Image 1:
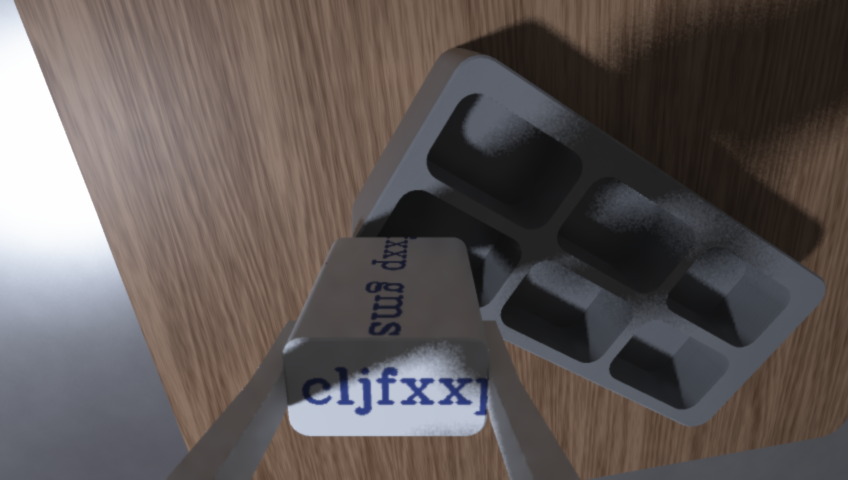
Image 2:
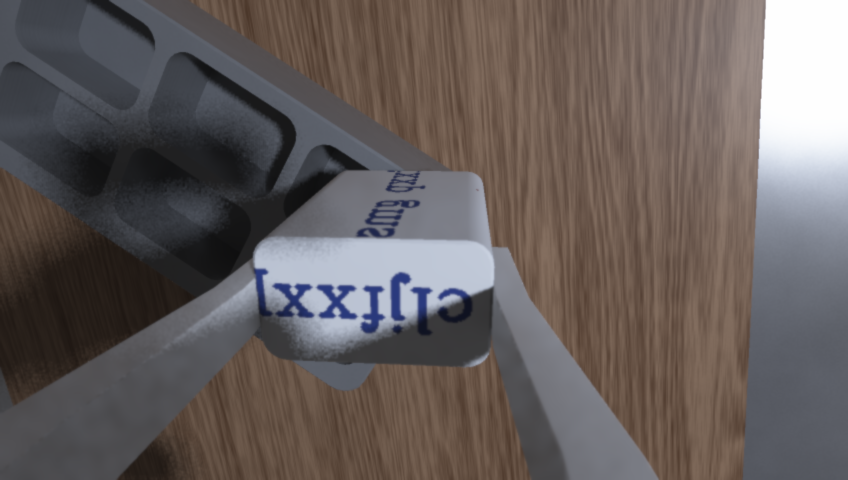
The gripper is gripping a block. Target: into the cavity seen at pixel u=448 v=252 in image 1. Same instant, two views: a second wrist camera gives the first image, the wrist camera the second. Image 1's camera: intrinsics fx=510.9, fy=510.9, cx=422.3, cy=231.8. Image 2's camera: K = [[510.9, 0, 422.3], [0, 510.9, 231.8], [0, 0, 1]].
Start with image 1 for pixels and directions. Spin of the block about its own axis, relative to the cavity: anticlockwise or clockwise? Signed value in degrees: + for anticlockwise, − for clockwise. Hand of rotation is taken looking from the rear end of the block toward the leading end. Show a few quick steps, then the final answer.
Across its leading end, its midline runs from [334, 272] to [464, 272]
Matched to the cavity, that would run from [341, 241] to [454, 303]
So it's rolled about 31° anticlockwise
Answer: 31
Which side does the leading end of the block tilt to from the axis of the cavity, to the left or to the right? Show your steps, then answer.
Leading end at [399, 272]
50 mm back along its center line: [392, 341]
If it were straight, that would be at [411, 348]
The difference has a component of 16.4 px to the left
At about 3.31 px/mm, that's 16.4 / 3.31 = 5.0 mm
Its rear end leans asin(5.0 / 50) = 6° that way, so its leading end points to the right
Answer: Right
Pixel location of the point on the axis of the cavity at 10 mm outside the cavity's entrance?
[452, 263]
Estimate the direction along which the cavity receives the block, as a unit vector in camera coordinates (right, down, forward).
[-0.12, -0.38, 0.92]
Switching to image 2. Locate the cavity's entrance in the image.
[359, 217]
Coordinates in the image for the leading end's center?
[408, 212]
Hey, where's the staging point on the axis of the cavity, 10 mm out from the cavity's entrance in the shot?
[351, 224]
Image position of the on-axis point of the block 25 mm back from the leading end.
[399, 234]
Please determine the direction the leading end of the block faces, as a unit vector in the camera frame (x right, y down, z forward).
[0.08, -0.31, 0.95]
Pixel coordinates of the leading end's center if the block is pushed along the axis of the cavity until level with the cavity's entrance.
[412, 208]
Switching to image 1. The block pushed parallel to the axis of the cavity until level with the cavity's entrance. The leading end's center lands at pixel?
[398, 264]
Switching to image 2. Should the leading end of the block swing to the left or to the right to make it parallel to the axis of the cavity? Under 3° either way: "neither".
Right
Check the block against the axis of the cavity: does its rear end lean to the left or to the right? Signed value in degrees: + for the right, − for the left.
7
